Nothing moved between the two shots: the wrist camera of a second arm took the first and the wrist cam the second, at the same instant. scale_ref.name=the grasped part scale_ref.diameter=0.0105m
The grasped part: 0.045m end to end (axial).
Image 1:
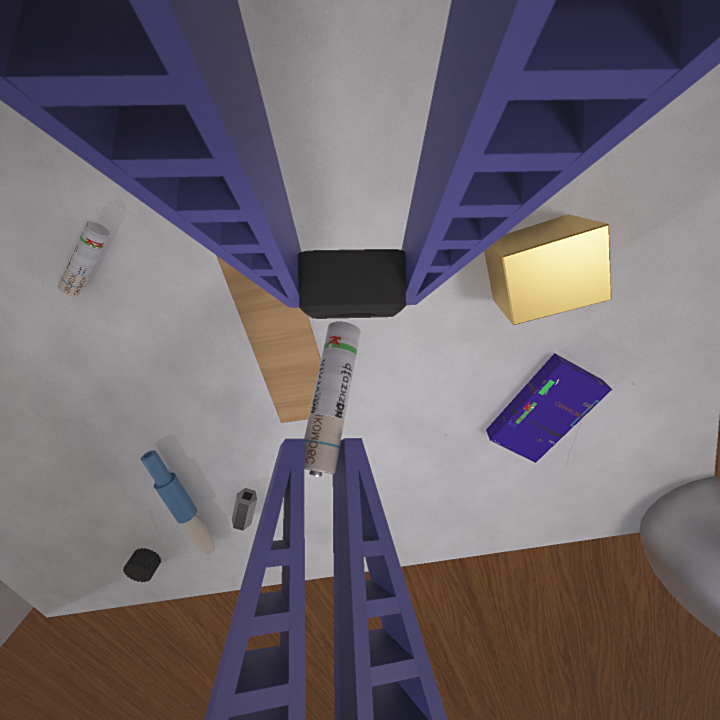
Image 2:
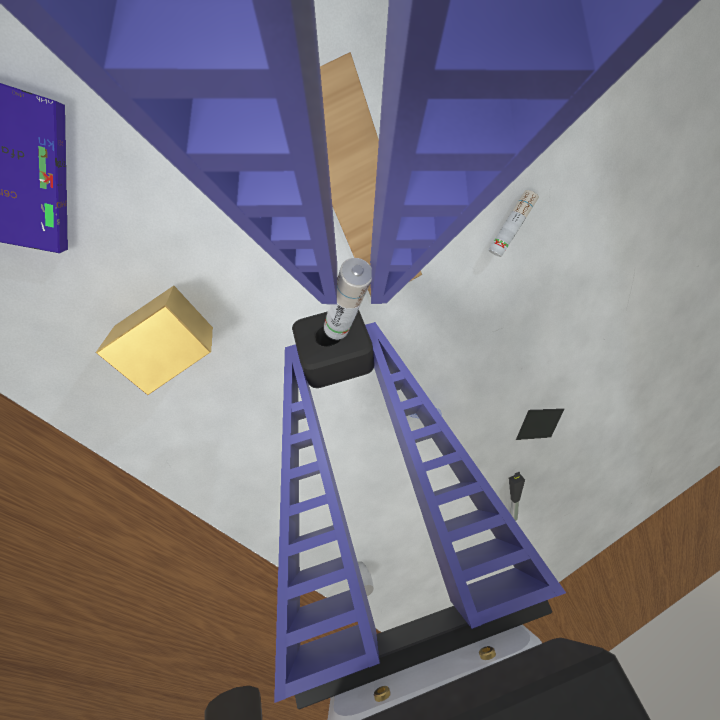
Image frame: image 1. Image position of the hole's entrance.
(356, 314)

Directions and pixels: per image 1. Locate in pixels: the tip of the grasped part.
(344, 327)

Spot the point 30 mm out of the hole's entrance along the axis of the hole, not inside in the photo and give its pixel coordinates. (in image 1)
(358, 408)

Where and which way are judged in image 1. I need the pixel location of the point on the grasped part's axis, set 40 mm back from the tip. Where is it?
(319, 456)

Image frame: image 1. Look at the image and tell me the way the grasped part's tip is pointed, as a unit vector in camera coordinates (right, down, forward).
[0.17, -0.94, 0.30]

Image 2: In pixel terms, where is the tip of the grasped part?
(336, 328)

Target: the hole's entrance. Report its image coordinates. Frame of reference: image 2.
(328, 334)

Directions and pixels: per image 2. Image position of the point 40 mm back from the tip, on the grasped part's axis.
(354, 278)

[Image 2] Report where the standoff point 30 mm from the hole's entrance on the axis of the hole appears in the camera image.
(315, 283)

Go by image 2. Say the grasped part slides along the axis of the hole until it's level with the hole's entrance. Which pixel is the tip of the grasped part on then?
(337, 334)

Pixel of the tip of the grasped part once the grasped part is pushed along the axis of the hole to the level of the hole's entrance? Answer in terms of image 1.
(344, 314)

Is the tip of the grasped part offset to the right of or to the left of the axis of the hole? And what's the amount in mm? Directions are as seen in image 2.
right, 3.9 mm

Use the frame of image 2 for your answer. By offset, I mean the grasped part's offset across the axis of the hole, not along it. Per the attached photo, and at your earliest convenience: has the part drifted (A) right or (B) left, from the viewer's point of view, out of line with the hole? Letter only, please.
A

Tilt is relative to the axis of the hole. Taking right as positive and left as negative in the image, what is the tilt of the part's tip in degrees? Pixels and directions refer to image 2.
-13°

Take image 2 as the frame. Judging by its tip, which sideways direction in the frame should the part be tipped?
Right

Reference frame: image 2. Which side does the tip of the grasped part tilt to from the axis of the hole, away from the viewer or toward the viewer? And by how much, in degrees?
away, 19°
